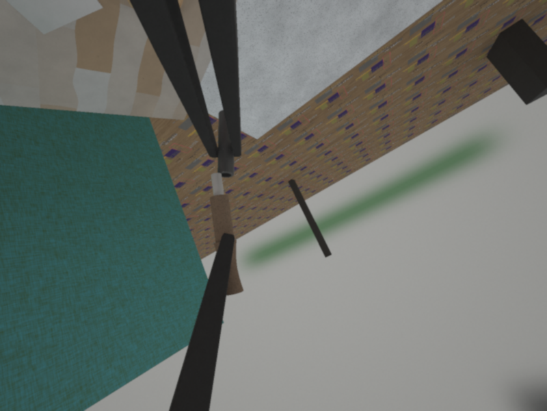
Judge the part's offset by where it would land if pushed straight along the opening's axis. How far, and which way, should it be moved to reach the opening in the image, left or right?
5.3 mm right
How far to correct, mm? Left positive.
-5.3 mm
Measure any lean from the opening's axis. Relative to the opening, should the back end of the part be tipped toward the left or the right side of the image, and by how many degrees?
Toward the left side, 8.1 degrees
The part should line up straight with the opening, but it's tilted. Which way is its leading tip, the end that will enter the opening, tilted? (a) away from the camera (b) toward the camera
b
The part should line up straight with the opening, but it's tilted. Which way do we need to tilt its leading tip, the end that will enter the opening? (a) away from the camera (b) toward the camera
a
